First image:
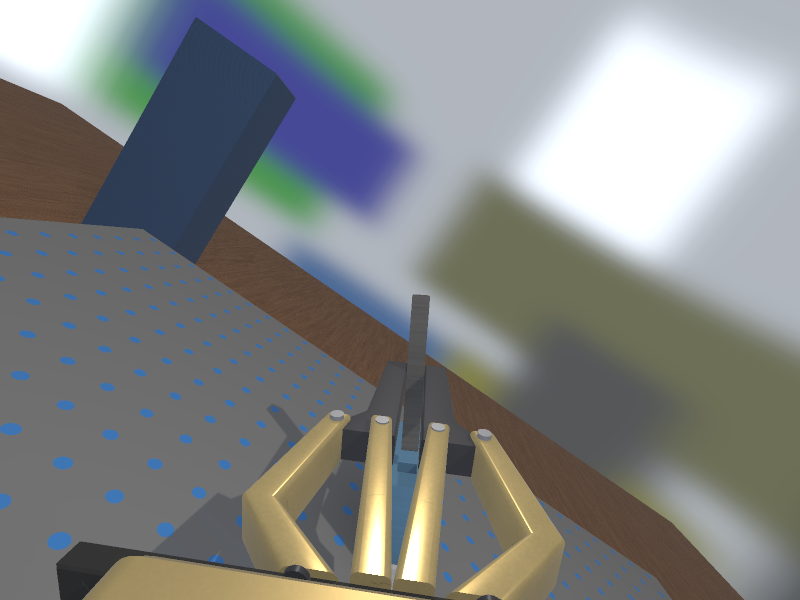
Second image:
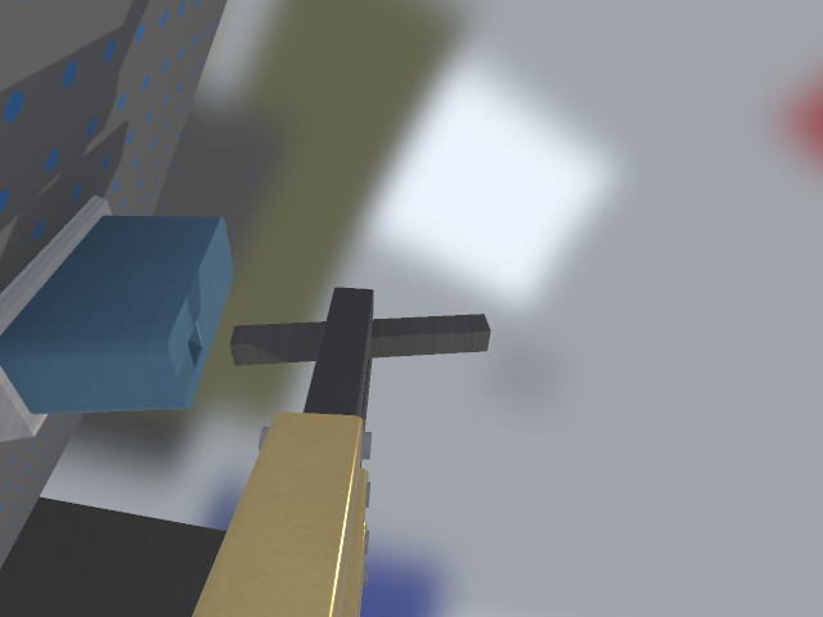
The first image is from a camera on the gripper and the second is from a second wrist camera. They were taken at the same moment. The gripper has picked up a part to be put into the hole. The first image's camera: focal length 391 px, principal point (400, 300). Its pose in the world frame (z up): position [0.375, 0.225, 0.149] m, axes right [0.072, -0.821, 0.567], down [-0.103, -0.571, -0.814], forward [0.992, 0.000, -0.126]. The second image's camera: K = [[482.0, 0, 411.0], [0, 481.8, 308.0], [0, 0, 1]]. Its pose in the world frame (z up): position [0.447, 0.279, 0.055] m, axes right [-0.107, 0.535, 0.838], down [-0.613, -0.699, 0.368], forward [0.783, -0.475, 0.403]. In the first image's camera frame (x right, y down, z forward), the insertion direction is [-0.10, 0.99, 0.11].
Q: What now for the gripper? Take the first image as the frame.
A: It's lined up and straight, so slide it straight in.

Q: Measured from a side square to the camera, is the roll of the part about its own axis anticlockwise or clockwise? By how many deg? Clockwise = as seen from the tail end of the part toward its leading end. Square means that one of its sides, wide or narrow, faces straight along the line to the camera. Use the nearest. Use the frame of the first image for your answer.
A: Clockwise, 1 degree
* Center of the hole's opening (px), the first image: (406, 467)
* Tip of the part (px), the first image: (409, 447)
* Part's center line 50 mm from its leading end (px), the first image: (417, 343)
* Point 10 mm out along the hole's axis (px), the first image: (409, 447)
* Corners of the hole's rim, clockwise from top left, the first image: (398, 461), (416, 463), (416, 473), (396, 471)
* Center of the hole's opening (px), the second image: (196, 345)
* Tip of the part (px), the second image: (234, 345)
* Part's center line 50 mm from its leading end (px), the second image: (412, 336)
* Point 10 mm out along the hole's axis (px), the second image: (233, 344)
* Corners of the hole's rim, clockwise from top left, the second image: (196, 322), (203, 346), (195, 368), (188, 343)
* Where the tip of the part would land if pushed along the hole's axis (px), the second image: (196, 346)
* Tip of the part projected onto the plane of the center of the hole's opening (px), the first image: (407, 467)
